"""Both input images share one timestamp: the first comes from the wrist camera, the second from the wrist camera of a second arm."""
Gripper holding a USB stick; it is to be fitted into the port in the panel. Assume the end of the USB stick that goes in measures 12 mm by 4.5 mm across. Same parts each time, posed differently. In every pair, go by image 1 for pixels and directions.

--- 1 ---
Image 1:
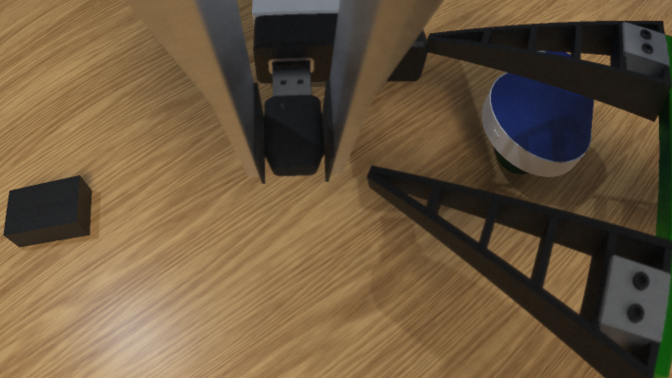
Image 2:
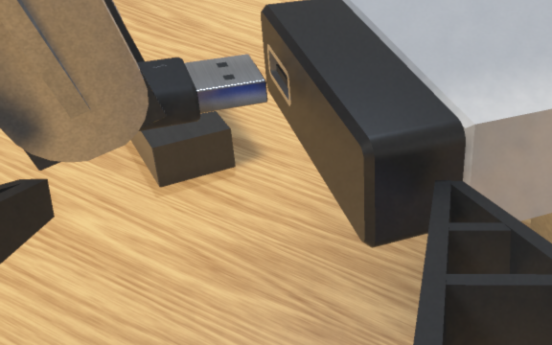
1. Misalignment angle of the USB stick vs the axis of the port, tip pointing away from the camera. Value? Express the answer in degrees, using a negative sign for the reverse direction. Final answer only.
0
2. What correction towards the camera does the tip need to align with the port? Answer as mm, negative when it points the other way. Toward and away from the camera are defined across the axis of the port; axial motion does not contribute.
0.0
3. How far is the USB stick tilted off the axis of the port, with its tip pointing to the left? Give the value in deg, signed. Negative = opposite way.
0
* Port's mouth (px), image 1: [291, 66]
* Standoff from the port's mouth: 3.7 mm

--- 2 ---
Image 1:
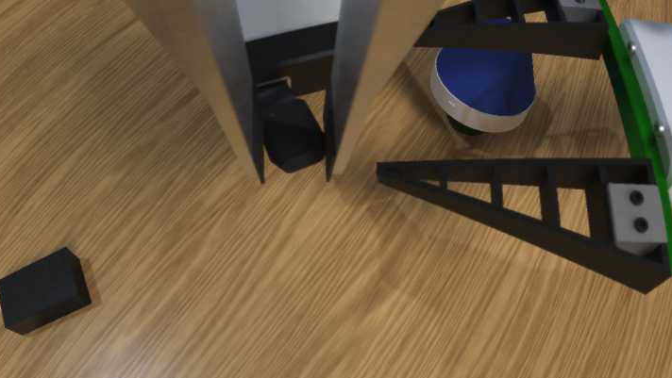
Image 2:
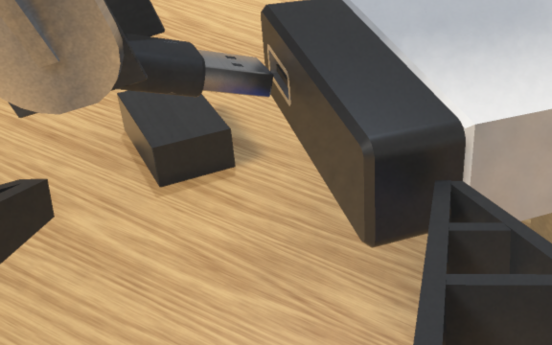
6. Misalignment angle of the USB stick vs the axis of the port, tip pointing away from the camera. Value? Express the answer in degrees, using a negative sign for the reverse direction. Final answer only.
+16
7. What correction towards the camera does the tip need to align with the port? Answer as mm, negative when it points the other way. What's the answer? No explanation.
+0.1
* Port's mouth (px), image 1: [270, 88]
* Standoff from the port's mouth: 2.8 mm

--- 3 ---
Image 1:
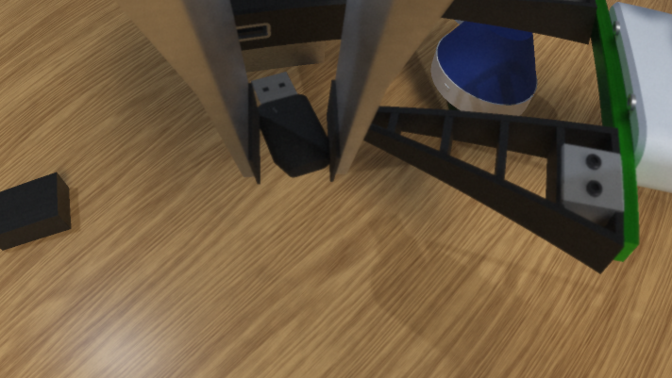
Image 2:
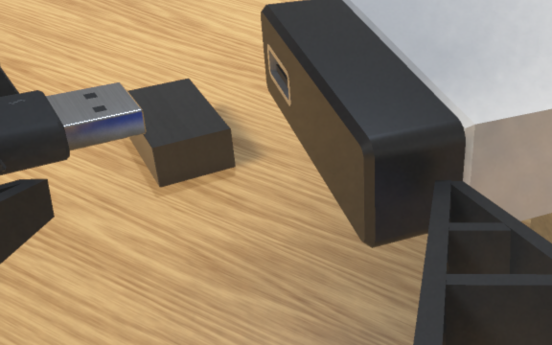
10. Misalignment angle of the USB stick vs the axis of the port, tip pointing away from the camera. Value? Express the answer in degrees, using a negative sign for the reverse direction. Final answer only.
+1
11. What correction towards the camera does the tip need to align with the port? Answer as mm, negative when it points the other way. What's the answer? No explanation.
+0.4
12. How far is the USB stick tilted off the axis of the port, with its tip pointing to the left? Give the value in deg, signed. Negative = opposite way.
+10
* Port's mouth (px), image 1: [250, 32]
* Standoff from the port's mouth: 25.7 mm

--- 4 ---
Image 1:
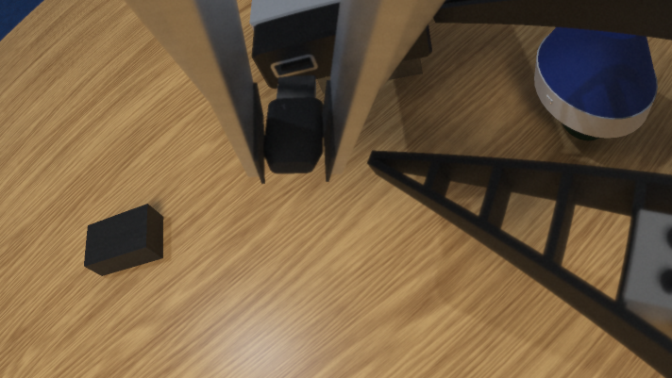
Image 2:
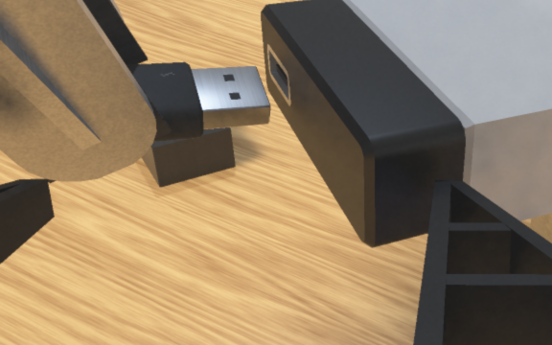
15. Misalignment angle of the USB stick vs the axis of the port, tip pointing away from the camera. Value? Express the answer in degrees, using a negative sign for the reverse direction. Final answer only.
+5
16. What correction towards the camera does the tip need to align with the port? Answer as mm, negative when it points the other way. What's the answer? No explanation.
+3.5
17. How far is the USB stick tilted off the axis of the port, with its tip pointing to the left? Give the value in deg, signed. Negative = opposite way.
-3
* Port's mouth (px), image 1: [294, 66]
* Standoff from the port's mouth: 3.2 mm

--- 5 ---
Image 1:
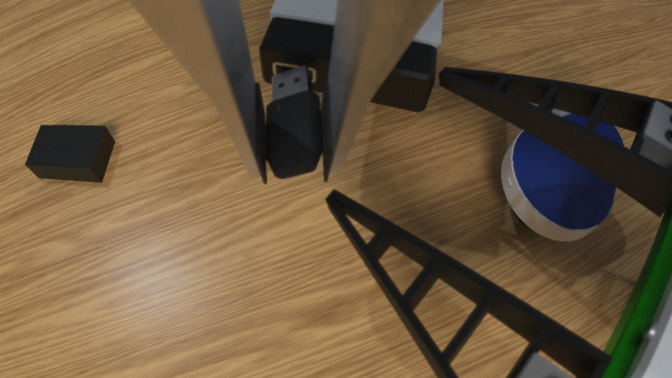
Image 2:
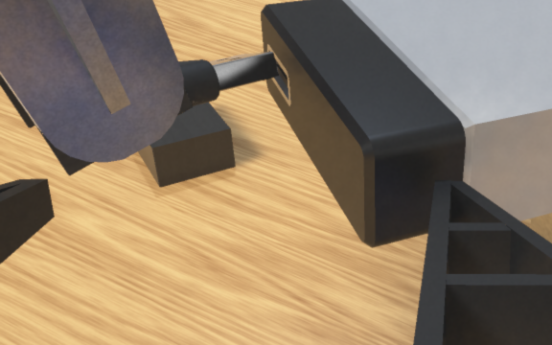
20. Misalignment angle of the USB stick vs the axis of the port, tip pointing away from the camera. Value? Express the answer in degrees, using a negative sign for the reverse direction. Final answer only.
+6
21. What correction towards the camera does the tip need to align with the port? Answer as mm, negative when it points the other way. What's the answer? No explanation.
-2.3
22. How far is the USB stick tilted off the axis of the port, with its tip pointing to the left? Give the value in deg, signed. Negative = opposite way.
+15
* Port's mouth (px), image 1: [294, 72]
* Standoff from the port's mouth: 3.1 mm
